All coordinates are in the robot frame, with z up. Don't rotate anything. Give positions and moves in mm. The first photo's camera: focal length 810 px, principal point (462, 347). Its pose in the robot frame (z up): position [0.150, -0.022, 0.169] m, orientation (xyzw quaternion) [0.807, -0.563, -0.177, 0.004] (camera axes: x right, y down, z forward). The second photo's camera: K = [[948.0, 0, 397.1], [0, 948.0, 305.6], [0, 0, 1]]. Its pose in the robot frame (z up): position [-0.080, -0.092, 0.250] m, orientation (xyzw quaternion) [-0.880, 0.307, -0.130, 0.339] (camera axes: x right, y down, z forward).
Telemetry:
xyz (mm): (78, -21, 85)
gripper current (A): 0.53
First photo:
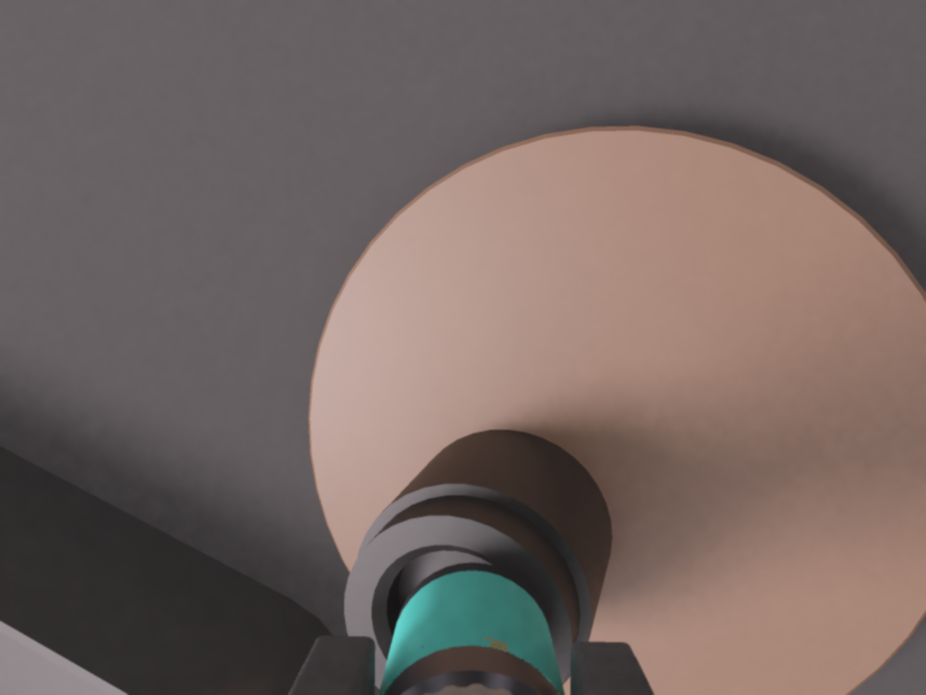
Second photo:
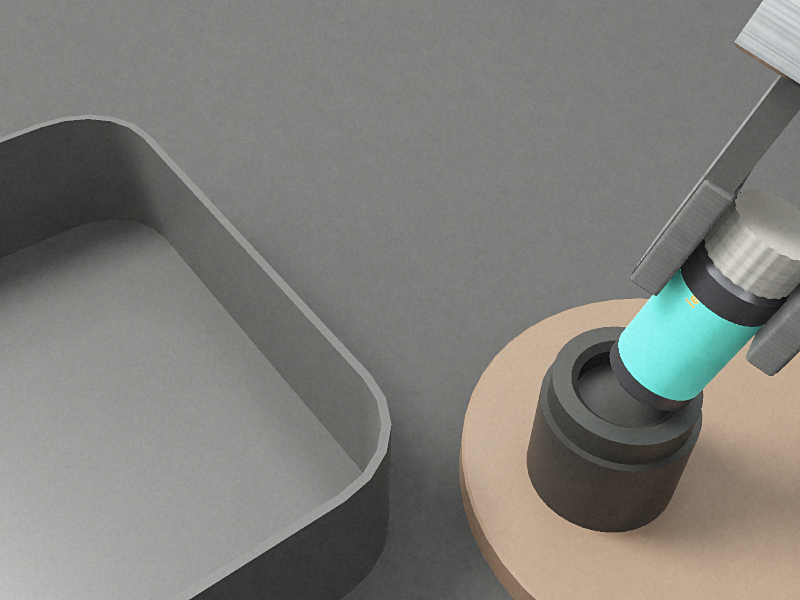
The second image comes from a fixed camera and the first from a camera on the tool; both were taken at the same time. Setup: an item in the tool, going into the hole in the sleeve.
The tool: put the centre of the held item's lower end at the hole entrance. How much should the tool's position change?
(-3, 3, -3)
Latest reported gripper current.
0.53 A
